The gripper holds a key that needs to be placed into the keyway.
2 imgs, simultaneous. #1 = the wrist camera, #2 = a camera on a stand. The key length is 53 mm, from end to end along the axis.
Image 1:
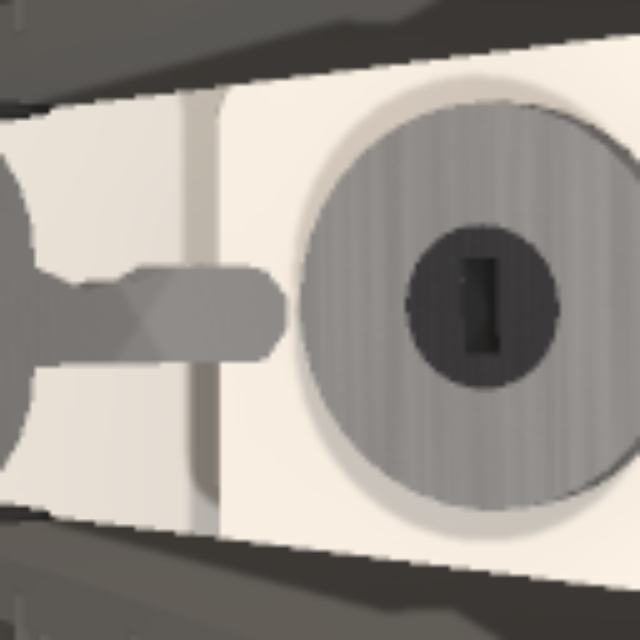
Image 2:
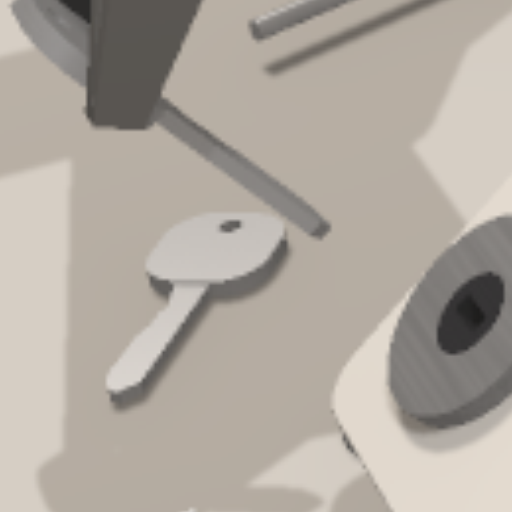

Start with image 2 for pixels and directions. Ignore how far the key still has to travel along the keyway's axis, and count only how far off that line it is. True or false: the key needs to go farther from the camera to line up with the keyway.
False
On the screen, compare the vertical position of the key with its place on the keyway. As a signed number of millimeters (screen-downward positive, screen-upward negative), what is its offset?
+3 mm
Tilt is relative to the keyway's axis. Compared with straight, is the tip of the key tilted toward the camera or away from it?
The tip is tilted 2° toward the camera.
